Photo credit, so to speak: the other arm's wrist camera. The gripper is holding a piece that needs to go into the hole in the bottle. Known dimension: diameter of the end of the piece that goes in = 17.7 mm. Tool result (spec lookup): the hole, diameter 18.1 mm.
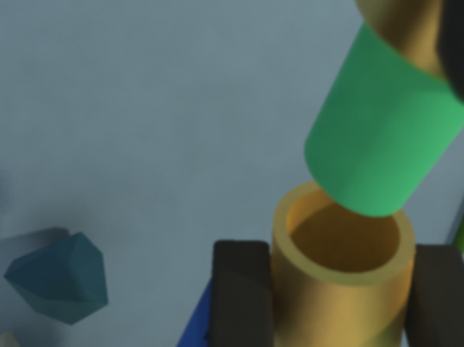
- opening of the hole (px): (342, 227)
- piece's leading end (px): (355, 167)
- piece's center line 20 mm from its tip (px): (416, 67)
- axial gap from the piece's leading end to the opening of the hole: 14.8 mm
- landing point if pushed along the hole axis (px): (347, 246)
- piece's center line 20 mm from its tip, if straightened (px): (367, 47)
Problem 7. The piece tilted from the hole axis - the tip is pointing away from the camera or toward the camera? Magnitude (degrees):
away, 5°
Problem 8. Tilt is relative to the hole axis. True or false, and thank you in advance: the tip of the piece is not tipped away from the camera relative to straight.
False
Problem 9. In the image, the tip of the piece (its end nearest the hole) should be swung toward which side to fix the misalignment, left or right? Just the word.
right
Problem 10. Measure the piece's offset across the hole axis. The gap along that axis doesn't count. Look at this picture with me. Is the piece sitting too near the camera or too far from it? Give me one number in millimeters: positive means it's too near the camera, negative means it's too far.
+3.8 mm
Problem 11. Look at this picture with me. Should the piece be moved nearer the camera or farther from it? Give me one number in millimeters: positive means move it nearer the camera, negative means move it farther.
-3.8 mm
